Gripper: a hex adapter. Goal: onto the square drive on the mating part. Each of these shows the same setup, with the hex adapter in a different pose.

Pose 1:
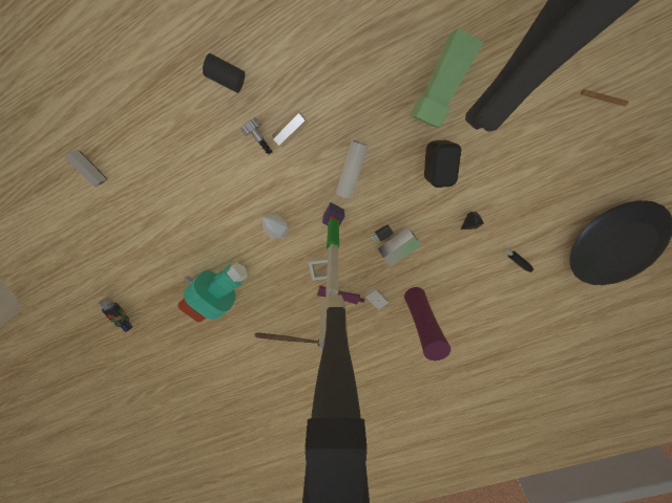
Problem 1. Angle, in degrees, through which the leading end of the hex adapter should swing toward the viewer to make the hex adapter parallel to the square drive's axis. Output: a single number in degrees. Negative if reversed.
-1
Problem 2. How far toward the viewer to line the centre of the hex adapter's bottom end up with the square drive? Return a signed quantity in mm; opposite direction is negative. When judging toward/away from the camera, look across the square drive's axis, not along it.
-1
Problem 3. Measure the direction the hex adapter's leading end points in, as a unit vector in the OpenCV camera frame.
[-0.02, -0.47, 0.88]

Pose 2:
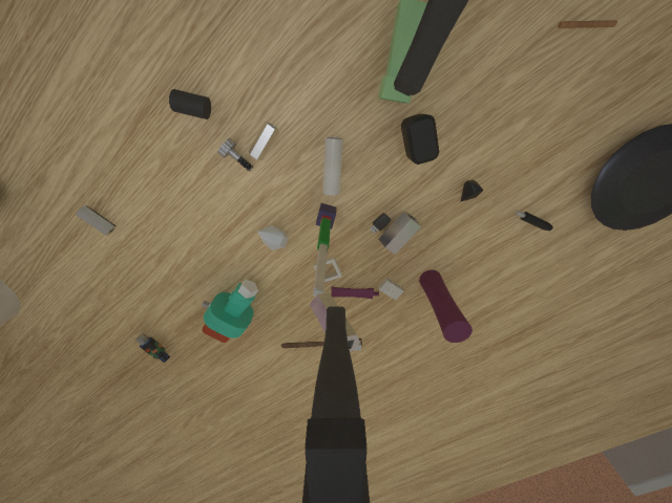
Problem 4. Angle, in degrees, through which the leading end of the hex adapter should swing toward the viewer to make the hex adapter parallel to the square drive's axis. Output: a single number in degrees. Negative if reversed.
-5
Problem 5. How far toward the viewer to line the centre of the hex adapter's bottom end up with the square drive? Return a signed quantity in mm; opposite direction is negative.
-3
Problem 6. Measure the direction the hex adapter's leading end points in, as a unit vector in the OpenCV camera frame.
[-0.43, -0.52, 0.74]

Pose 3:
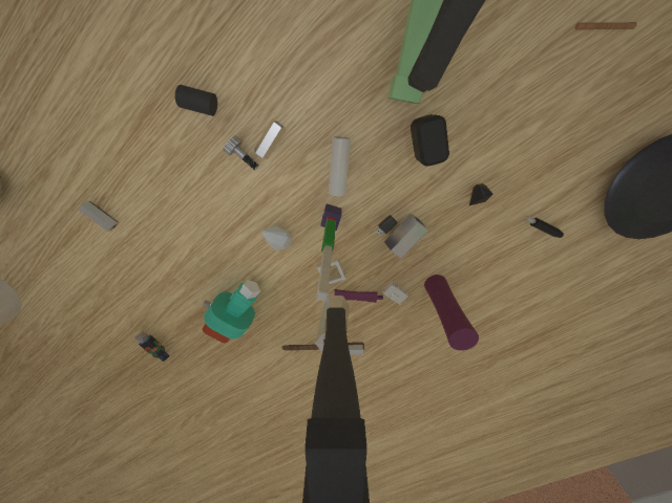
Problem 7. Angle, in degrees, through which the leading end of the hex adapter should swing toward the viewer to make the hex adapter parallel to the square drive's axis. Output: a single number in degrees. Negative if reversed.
1
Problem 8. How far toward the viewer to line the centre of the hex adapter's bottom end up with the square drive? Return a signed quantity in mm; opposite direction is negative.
2
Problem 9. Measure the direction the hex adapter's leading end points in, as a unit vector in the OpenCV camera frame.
[0.10, -0.43, 0.90]

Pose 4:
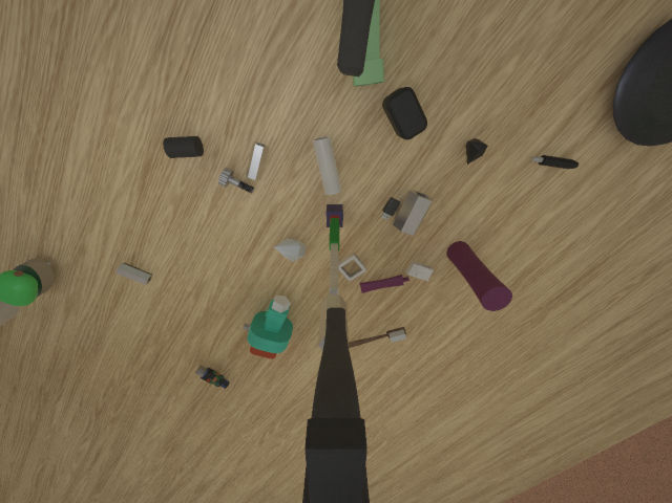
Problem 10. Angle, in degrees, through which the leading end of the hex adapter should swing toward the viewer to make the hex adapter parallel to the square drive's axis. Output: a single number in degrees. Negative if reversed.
0
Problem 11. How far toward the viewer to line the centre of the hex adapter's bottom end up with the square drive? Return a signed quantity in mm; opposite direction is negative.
0
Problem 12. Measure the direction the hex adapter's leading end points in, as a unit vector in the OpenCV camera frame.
[0.00, -0.46, 0.89]

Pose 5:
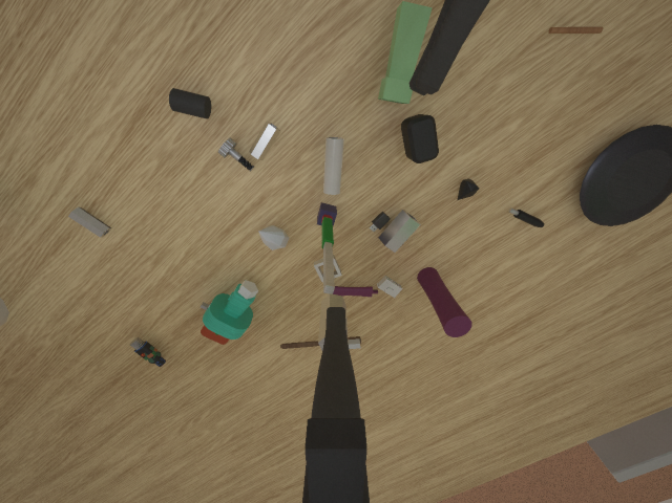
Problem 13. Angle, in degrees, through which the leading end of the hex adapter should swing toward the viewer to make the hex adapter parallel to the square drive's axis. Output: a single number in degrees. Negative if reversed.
0
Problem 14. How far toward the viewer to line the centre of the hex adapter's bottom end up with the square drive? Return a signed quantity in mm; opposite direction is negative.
1
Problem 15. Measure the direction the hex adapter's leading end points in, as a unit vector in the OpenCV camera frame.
[0.00, -0.46, 0.89]

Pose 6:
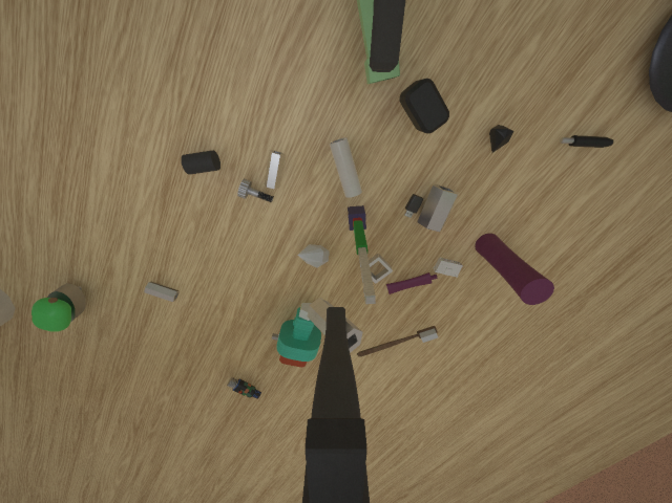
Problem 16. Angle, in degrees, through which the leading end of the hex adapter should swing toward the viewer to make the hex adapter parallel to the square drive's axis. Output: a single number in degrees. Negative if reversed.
2
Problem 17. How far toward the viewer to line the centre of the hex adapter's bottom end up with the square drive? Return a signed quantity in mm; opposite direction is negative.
0
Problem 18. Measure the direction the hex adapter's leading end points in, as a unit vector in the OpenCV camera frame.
[-0.56, -0.34, 0.76]

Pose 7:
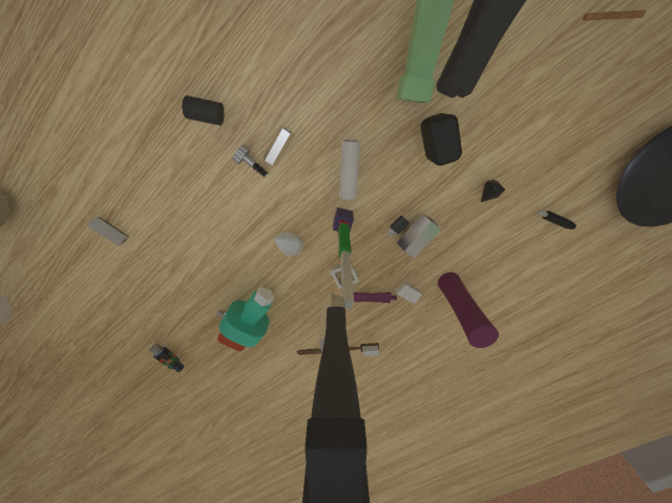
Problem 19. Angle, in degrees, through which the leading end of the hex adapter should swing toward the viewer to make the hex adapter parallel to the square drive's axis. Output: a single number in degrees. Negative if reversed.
0
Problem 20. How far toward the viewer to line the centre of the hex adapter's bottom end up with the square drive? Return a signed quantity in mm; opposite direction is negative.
-2
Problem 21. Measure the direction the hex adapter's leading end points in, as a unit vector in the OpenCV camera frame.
[0.00, -0.46, 0.89]
